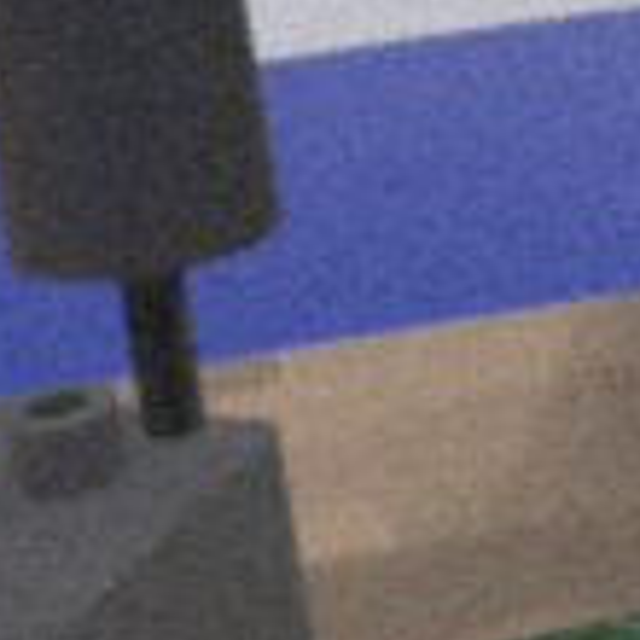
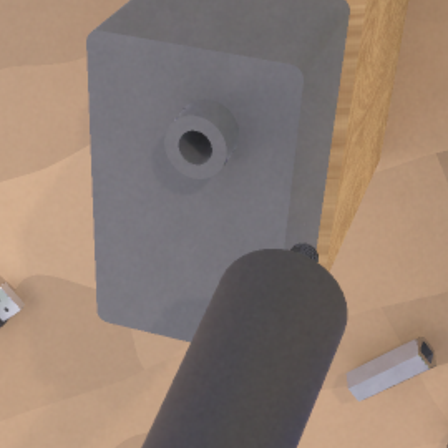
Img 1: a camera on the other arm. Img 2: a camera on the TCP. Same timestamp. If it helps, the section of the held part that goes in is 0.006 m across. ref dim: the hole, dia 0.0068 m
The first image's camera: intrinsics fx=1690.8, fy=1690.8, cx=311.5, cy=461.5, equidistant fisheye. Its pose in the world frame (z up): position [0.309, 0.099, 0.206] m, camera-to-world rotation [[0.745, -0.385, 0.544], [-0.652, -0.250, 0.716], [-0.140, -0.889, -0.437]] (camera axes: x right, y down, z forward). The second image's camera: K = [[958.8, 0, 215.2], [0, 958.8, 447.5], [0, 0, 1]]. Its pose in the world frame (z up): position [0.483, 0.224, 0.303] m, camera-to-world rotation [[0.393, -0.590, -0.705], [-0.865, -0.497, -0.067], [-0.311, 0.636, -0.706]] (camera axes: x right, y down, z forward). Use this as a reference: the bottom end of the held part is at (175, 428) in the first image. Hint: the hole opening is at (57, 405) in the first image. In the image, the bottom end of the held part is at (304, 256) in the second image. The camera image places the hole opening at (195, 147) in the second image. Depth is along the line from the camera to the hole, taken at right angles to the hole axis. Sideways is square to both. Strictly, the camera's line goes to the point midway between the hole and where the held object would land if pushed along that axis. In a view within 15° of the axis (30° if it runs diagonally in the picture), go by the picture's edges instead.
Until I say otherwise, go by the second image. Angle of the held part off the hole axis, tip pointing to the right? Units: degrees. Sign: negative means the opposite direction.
-1
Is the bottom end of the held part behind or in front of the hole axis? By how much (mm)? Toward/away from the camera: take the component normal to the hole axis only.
2.6 mm behind
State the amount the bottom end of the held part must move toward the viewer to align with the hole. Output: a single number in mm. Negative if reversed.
2.6
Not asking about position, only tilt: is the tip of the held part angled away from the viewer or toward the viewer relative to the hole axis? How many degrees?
1° away
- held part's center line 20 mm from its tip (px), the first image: (140, 215)
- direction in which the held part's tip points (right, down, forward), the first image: [0.11, 0.89, 0.45]
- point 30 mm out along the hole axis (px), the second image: (137, 222)
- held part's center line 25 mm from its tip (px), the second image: (272, 328)
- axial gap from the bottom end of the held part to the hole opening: 6.4 mm
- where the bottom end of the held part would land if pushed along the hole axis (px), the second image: (312, 239)
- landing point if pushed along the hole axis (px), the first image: (187, 491)
